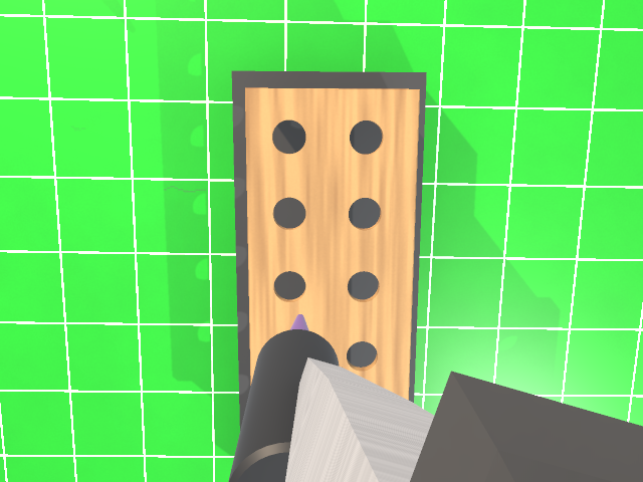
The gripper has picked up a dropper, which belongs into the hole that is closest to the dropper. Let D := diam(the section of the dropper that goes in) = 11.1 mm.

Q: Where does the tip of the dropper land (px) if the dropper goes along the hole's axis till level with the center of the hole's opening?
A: (302, 285)
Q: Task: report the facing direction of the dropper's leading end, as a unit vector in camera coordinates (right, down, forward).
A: [-0.02, -0.19, 0.98]
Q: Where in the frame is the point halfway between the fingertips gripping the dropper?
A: (300, 431)
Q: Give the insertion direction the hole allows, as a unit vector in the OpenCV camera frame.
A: [-0.02, -0.19, 0.98]
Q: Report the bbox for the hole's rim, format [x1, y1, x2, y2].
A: [273, 271, 305, 302]
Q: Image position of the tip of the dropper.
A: (300, 317)
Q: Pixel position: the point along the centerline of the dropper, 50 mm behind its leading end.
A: (296, 392)
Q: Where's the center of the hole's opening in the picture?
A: (289, 286)
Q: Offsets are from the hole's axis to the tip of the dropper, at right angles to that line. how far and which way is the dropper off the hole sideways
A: 4.4 mm right
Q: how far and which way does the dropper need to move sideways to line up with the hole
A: 4.4 mm left
